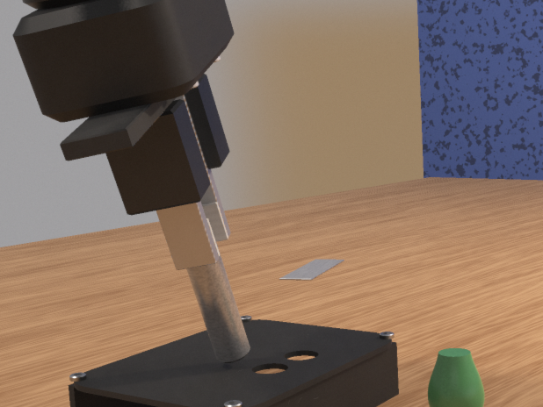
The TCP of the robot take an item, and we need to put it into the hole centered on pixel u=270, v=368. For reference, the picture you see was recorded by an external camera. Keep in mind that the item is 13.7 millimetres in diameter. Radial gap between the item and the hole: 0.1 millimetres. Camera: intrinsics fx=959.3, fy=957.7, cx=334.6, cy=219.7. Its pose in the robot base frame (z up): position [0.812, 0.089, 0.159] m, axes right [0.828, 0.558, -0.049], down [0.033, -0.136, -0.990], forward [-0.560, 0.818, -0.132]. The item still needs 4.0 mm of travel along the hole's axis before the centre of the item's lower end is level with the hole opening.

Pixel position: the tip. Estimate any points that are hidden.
(234, 355)
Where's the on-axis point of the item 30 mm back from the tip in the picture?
(212, 287)
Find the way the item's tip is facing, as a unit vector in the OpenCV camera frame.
[0.24, 0.90, 0.37]
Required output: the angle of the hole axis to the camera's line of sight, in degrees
74 deg
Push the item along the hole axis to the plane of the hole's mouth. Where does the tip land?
(234, 365)
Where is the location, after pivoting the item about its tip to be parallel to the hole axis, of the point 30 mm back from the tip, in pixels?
(229, 279)
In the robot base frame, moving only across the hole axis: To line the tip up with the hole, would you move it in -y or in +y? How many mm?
+y, 2.4 mm
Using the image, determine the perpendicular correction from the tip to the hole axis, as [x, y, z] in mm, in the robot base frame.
[15.5, 2.4, 0.0]
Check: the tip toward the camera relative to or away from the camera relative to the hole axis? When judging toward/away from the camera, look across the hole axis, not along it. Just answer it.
Away
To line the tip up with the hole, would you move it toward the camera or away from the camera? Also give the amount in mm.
Toward, 8.1 mm
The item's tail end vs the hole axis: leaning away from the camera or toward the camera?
Toward
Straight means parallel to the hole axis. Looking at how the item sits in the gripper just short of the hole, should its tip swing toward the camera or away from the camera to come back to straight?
Its tip should swing 13° toward the camera.
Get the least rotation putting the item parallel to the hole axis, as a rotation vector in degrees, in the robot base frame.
[-18, 1, 0]
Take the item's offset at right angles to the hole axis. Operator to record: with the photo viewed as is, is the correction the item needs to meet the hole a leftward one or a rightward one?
Rightward
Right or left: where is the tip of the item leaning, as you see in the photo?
right
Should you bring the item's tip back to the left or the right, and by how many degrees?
The left, 13°
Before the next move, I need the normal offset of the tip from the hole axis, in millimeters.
15.7 mm
